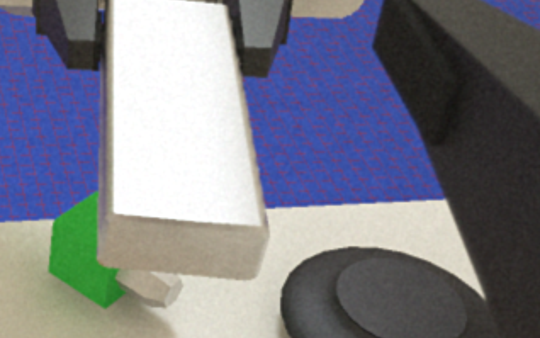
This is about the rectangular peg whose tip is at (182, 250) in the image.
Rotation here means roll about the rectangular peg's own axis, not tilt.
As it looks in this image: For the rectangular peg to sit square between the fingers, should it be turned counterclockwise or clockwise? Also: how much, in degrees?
Counterclockwise, 4 degrees
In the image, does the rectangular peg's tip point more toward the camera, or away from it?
Toward
